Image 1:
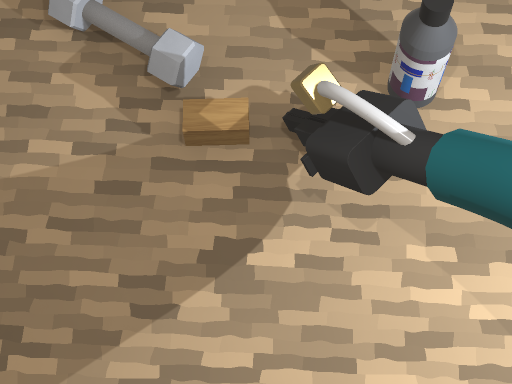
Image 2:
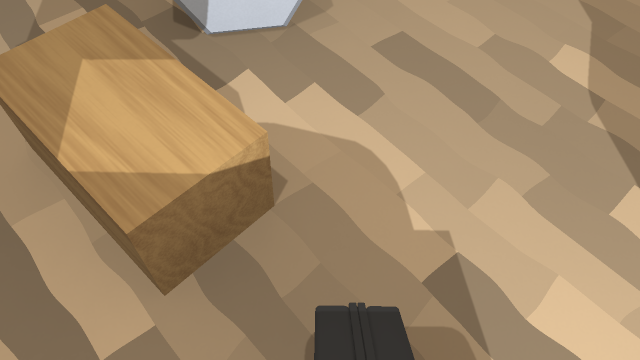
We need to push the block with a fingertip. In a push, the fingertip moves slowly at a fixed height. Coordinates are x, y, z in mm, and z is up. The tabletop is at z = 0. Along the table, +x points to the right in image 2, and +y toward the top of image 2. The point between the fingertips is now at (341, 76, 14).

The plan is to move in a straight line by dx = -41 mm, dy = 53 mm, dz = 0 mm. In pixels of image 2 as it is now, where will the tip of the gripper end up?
(196, 145)

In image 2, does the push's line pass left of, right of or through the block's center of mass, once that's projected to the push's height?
Right of it

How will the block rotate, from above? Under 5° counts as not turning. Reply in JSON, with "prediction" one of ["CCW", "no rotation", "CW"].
{"prediction": "CCW"}
